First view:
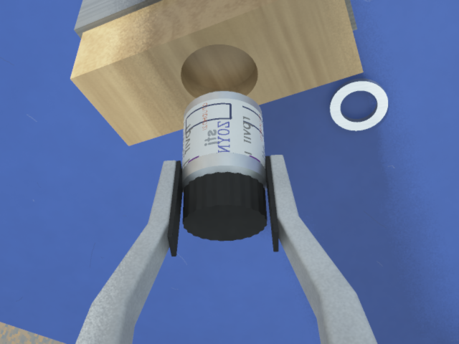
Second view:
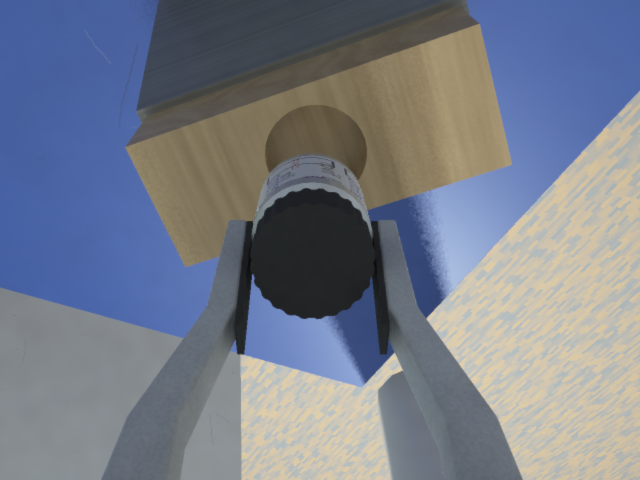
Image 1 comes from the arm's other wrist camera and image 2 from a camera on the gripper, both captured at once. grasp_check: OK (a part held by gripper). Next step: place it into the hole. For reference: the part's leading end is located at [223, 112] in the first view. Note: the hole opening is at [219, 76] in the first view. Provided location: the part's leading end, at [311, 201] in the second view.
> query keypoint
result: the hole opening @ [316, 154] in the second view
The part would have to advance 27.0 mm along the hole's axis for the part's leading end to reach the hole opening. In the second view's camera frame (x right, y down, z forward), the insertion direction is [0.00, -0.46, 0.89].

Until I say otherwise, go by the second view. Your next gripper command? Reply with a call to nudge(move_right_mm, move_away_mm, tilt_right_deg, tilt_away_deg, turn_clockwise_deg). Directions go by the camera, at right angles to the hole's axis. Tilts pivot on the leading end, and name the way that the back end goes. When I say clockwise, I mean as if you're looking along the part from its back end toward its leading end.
nudge(1.5, -4.4, 0, 7, 0)
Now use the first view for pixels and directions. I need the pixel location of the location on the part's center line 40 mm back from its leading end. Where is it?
[224, 205]
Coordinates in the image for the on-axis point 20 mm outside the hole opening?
[219, 108]
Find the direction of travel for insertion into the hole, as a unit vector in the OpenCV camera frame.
[-0.01, -0.78, 0.63]
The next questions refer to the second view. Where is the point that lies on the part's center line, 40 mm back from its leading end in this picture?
[312, 251]
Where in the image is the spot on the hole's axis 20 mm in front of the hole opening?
[316, 178]
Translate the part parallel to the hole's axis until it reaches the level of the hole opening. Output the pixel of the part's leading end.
[311, 167]
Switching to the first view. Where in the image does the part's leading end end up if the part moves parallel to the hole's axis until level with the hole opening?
[222, 67]
